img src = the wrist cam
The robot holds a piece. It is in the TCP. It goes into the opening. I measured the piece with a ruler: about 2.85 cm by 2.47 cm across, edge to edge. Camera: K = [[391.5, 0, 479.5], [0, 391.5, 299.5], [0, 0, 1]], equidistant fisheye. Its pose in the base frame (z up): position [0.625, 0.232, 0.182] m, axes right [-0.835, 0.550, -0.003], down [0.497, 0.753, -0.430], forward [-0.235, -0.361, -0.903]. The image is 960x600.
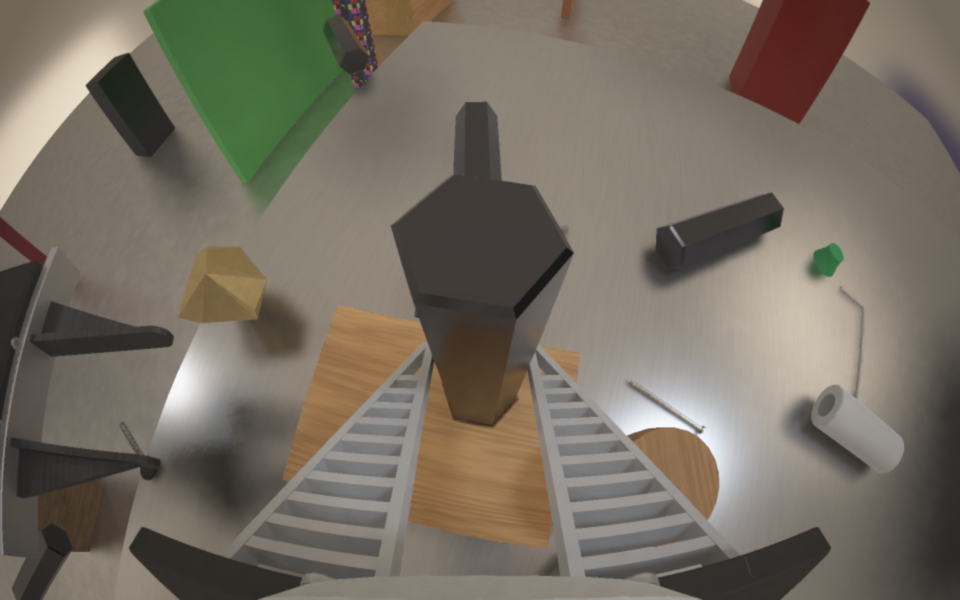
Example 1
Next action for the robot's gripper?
It's lined up and straight, so guide it straight in.

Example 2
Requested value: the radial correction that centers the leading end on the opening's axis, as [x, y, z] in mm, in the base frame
[0.0, 0.1, 0.0]

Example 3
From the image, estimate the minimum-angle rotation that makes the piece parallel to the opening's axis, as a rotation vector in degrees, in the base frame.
[0, 0, 0]

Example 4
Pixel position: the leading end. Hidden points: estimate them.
[479, 391]

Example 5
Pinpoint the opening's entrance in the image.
[480, 392]

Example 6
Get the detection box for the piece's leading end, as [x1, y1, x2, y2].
[449, 363, 510, 421]

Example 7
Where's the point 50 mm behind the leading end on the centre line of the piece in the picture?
[480, 351]

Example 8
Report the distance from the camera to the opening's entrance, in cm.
15.5 cm

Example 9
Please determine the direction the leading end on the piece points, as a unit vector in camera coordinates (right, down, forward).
[0.00, 0.44, 0.90]

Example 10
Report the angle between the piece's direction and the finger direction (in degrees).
50°

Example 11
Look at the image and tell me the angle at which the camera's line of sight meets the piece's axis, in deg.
13°

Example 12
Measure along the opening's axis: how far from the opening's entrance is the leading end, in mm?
Unclear when looking along the axis: roughly 0 to 10 mm. A look from the side would settle it.

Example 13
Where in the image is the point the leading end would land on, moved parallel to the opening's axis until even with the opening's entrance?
[479, 391]

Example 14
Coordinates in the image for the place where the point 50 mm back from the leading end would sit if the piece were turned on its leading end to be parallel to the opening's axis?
[479, 353]
